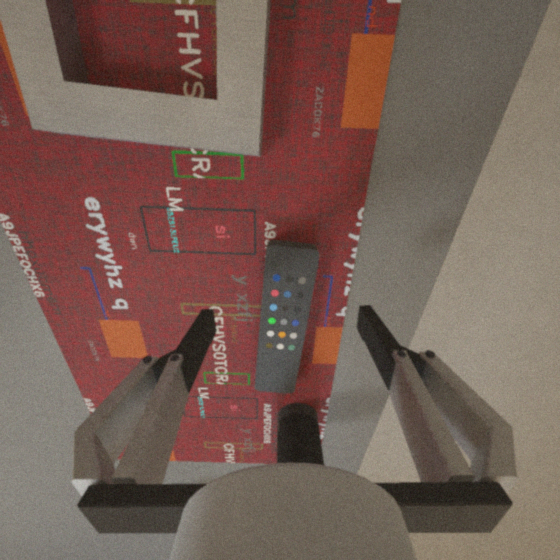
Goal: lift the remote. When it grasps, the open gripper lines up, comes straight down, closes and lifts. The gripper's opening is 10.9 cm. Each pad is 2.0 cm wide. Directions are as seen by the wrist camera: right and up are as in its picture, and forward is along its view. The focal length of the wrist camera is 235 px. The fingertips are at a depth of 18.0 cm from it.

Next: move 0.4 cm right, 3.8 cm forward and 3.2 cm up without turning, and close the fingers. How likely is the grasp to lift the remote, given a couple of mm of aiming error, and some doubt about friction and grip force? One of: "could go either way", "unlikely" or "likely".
could go either way
